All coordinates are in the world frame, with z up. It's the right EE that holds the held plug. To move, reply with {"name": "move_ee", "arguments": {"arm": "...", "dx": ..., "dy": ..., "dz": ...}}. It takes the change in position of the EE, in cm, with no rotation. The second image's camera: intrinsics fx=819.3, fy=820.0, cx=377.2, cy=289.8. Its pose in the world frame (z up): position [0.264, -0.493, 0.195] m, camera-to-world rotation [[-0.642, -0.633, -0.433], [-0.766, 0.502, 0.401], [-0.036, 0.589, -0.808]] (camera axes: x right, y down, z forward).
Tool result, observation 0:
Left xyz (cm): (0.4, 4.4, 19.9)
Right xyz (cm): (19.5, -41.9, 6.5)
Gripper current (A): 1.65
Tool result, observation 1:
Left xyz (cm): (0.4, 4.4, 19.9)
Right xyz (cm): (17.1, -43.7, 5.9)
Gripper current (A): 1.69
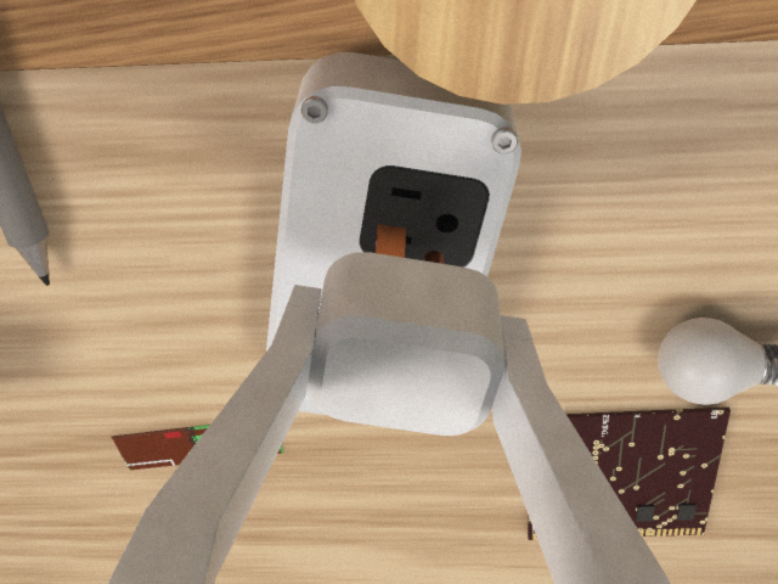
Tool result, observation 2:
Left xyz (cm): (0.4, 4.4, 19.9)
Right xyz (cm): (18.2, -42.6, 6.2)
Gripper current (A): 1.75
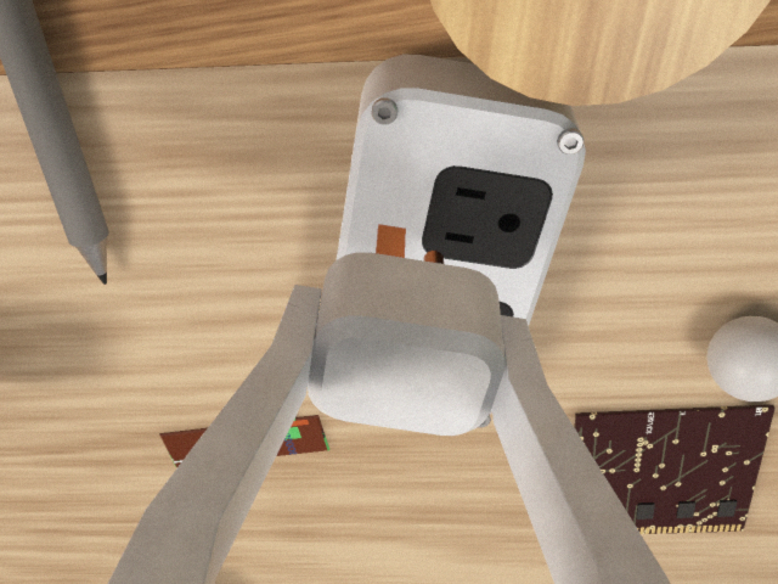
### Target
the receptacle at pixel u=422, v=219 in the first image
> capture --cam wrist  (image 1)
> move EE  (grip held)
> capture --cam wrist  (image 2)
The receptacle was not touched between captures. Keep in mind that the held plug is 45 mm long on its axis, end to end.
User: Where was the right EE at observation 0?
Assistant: (19.5, -41.9, 6.5)
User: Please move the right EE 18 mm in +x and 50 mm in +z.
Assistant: {"name": "move_ee", "arguments": {"arm": "right", "dx": 1.8, "dy": 0.0, "dz": 5.0}}
